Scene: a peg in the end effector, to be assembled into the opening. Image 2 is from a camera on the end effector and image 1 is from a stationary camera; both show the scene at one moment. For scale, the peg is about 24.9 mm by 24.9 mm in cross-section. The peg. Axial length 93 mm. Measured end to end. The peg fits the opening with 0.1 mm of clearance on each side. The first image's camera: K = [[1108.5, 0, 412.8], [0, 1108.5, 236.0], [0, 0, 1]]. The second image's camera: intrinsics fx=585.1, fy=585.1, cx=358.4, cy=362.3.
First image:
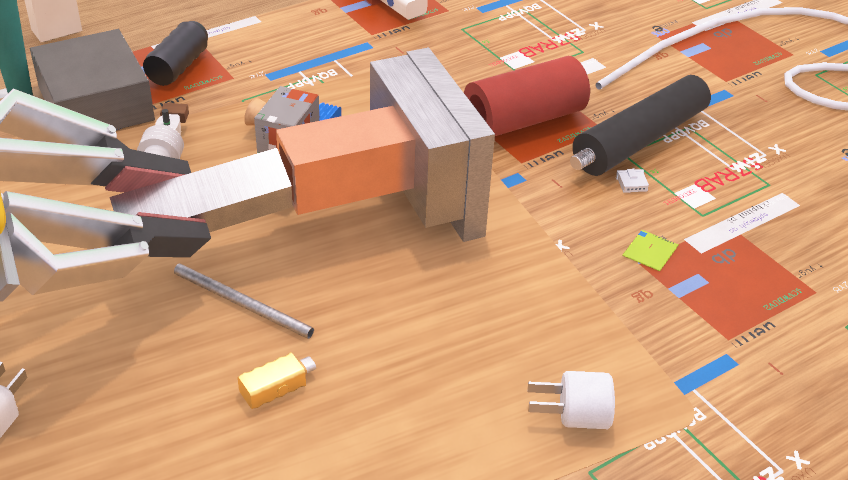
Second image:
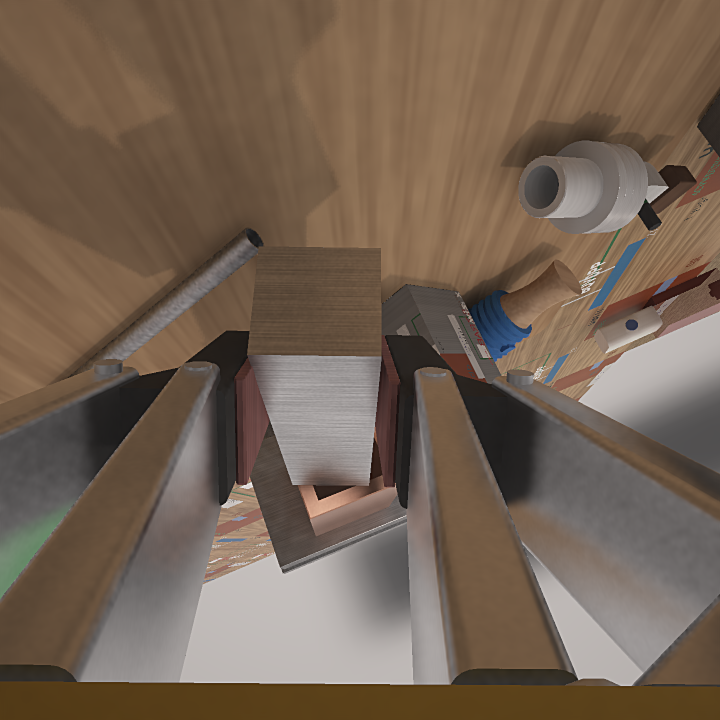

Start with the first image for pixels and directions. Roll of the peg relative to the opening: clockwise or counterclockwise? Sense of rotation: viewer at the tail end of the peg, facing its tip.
Clockwise

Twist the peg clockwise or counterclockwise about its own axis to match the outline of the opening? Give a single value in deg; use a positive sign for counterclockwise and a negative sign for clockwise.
22

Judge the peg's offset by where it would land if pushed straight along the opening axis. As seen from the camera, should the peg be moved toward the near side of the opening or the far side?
far

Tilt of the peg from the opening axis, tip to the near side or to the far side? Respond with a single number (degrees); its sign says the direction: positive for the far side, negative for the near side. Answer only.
-4

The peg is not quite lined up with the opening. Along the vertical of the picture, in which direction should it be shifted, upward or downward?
Upward

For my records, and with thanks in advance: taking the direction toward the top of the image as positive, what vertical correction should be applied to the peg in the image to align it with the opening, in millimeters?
+2.7 mm

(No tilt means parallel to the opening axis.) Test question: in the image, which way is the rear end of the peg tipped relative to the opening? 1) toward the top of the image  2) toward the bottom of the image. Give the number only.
2

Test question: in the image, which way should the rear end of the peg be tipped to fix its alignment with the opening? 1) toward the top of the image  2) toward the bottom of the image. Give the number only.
1
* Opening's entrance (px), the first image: [286, 172]
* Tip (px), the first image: [284, 177]
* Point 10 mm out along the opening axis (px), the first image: [269, 176]
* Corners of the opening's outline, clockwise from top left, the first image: [278, 141], [292, 167], [294, 203], [281, 177]
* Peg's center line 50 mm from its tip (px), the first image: [196, 204]
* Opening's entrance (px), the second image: [340, 451]
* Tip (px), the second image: [331, 448]
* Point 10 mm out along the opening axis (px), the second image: [340, 444]
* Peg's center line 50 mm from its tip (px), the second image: [326, 388]
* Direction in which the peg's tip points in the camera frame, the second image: [-0.01, 0.45, 0.89]
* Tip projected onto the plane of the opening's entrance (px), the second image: [332, 449]
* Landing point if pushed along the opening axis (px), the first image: [287, 177]
